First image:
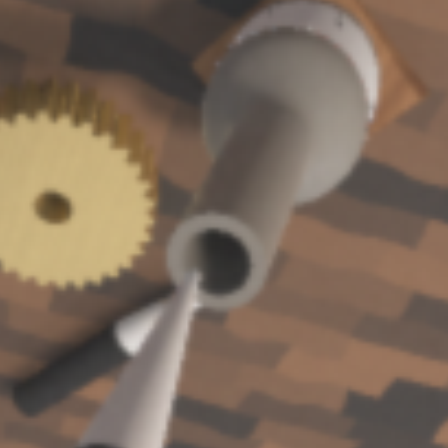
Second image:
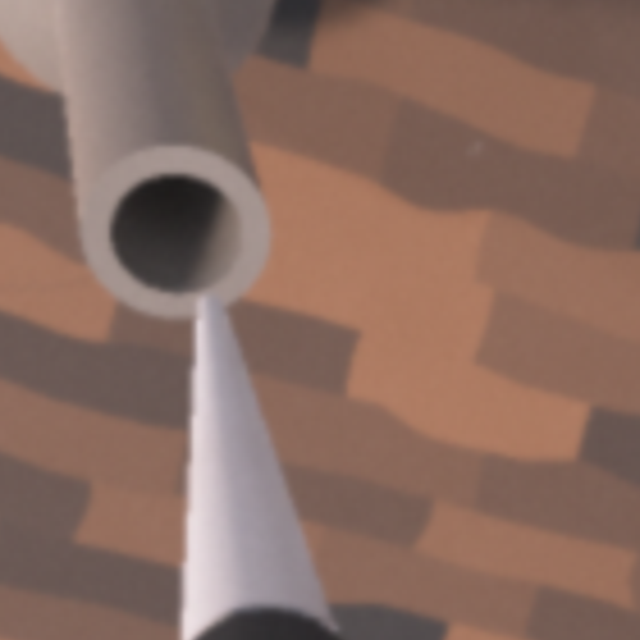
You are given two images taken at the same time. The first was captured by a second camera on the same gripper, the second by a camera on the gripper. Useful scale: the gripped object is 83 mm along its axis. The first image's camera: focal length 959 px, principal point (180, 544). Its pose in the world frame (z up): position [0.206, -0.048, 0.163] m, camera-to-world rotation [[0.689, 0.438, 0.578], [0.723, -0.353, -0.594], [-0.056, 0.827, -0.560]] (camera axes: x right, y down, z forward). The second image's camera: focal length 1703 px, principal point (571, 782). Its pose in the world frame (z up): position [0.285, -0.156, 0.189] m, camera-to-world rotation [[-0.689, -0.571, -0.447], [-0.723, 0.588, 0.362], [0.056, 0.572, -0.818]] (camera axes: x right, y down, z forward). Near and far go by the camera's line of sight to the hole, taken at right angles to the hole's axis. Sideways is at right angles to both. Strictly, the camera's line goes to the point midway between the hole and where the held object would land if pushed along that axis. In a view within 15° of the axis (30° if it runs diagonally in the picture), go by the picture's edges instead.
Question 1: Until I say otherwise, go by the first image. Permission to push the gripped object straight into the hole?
No. Tilt the gripped object's rear end 2.2° left, pivoting on its leading end. Shift the gripped object 2 mm right and 1 mm farther from the camera. Then slide it straight in.
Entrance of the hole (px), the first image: (216, 263)
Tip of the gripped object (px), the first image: (192, 276)
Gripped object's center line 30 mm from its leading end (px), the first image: (137, 408)
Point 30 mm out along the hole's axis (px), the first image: (161, 379)
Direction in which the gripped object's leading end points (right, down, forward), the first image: [0.22, -0.70, 0.68]
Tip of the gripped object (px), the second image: (211, 305)
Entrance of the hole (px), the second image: (177, 235)
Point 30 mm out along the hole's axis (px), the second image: (219, 459)
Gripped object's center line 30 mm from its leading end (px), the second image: (245, 541)
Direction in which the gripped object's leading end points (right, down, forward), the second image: [-0.22, -0.70, 0.68]
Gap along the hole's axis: 8 mm
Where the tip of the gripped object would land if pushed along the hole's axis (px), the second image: (200, 254)
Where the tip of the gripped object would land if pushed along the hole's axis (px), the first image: (206, 249)
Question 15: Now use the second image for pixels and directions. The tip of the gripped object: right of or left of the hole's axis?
Right
